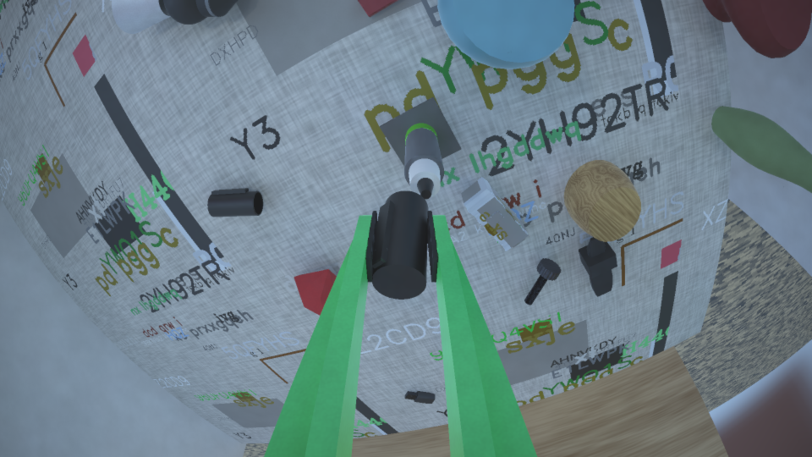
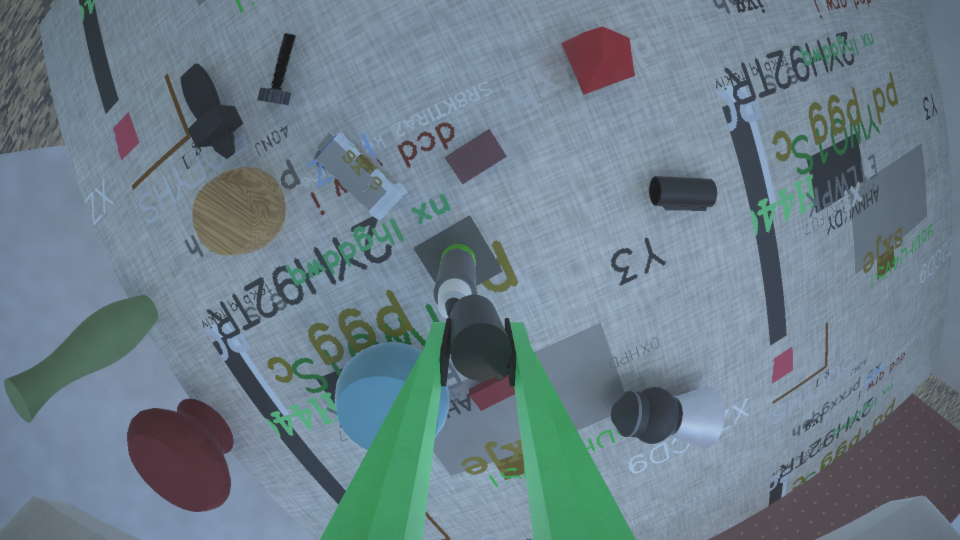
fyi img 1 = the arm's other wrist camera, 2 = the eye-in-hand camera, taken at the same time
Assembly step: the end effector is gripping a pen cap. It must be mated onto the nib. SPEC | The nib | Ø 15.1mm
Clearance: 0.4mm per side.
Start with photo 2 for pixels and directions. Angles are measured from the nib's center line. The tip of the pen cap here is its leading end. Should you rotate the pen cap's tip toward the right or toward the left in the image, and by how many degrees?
Toward the right, 2°

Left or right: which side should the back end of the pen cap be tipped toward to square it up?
Left

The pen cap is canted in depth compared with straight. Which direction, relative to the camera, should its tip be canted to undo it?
Toward the camera

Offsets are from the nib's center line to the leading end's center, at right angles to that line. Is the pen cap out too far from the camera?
No
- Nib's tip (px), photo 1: (426,194)
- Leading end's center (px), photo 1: (406,208)
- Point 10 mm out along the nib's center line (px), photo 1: (427,205)
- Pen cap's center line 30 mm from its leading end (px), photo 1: (401,262)
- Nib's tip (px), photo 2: (452,314)
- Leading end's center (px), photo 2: (473,317)
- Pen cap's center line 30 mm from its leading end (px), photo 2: (479,342)
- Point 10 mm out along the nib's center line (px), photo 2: (451,325)
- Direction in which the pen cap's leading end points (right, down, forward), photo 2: [-0.07, -0.15, 0.99]
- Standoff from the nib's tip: 7.8 mm
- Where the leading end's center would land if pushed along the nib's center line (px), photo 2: (473,309)
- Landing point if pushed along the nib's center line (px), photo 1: (406,199)

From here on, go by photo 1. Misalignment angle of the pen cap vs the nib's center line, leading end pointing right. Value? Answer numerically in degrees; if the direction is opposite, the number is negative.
3
